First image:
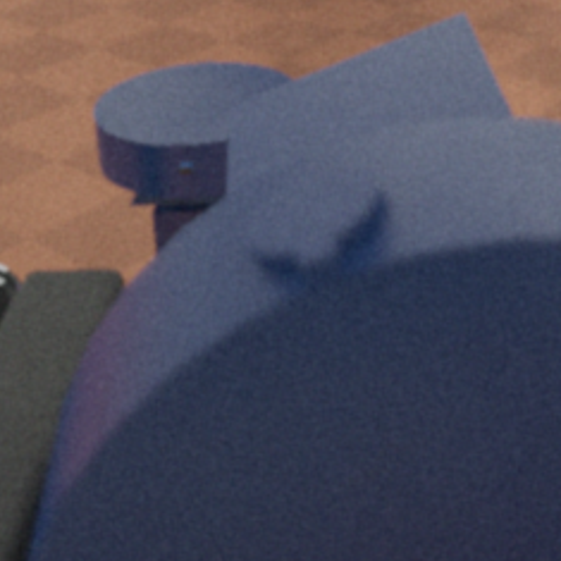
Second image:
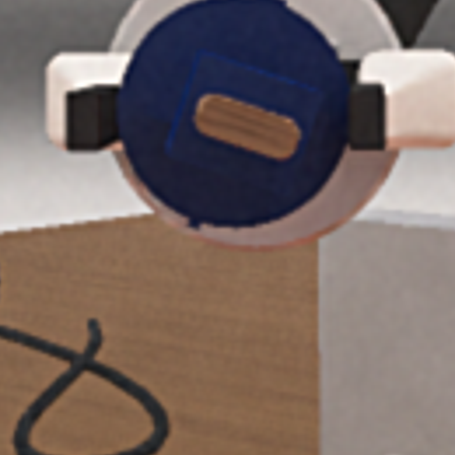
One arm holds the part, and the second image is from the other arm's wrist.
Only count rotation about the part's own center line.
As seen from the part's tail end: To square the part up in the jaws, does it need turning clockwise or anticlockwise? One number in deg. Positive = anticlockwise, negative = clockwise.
-19

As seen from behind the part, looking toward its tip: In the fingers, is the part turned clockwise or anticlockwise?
anticlockwise

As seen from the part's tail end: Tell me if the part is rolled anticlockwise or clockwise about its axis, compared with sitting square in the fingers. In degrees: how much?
anticlockwise, 19°
